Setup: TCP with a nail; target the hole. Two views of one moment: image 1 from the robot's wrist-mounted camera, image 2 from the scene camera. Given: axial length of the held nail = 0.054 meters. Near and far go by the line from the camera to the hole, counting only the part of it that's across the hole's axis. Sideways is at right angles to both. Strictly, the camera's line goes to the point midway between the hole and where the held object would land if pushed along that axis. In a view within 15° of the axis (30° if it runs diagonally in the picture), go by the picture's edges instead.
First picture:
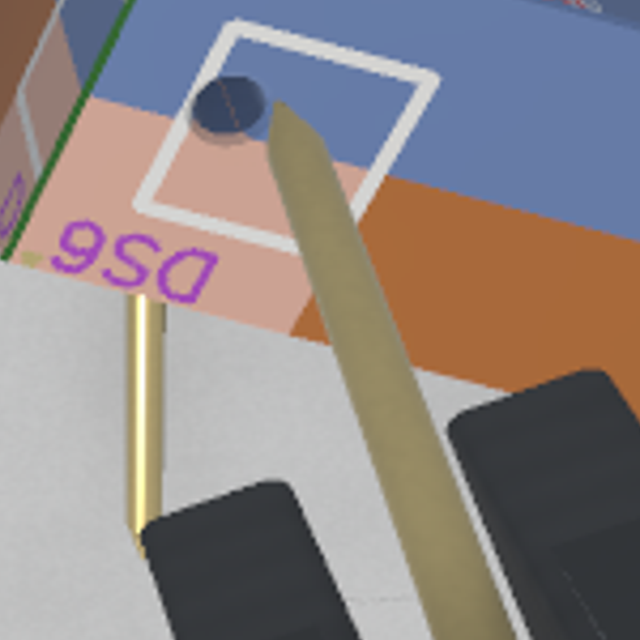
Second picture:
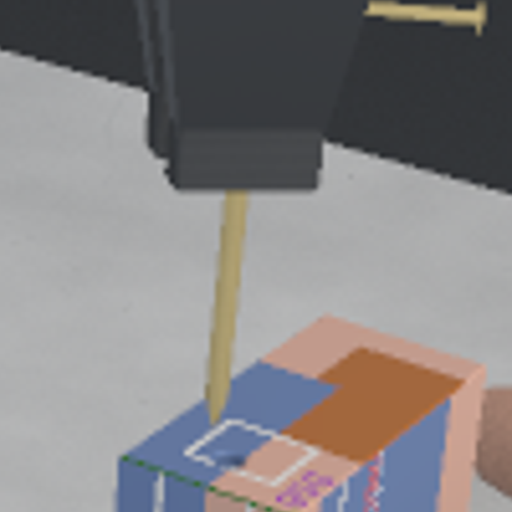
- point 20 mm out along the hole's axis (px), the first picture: (311, 316)
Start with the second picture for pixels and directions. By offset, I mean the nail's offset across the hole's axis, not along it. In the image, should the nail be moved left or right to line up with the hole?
Right
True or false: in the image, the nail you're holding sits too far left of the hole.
True
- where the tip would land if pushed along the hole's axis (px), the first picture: (264, 69)
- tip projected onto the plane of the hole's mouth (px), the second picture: (211, 450)
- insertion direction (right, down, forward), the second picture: [-0.07, 0.92, 0.38]
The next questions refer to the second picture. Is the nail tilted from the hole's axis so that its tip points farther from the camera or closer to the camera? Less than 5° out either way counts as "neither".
neither
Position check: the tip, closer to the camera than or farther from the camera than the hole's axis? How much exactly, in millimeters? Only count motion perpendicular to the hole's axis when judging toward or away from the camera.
farther, 2.1 mm
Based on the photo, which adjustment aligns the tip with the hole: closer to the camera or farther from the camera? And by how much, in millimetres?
closer, 2.1 mm
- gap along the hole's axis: 3.7 mm
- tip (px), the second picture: (213, 426)
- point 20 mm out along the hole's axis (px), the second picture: (241, 328)
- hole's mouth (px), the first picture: (231, 110)
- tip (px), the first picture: (278, 103)
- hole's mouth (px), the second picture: (229, 459)
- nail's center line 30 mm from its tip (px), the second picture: (233, 230)
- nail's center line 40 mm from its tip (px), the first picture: (465, 614)
